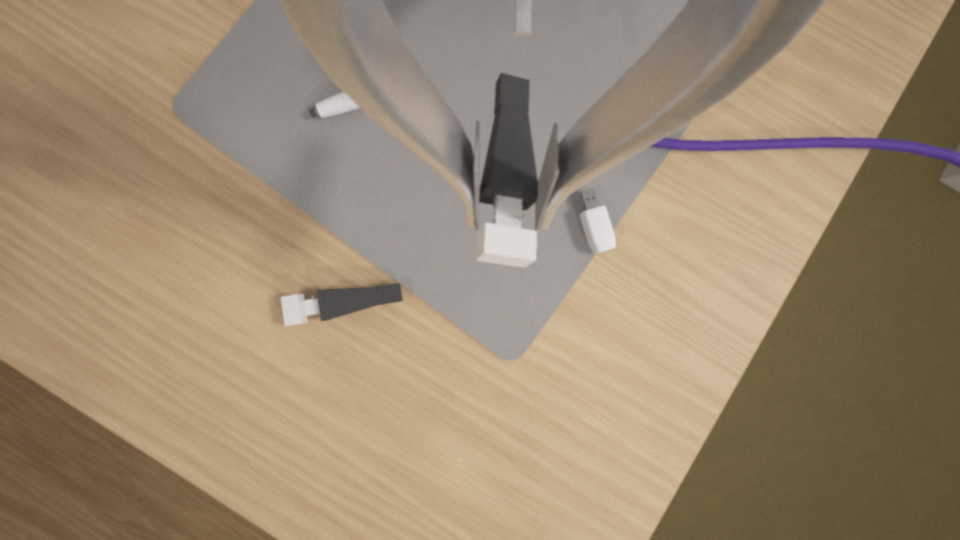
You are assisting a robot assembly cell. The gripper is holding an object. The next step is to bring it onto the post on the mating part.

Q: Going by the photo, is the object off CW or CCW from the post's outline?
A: It's off 17° CW.
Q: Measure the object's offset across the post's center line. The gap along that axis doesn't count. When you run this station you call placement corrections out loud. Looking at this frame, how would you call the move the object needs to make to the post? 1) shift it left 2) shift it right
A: 2
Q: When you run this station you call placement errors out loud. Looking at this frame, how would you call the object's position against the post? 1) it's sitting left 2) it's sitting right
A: 1
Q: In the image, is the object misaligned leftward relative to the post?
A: Yes
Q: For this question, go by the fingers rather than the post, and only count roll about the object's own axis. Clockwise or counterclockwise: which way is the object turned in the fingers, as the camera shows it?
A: clockwise
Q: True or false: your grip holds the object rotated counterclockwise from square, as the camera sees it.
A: False
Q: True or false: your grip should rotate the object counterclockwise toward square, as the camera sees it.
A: True
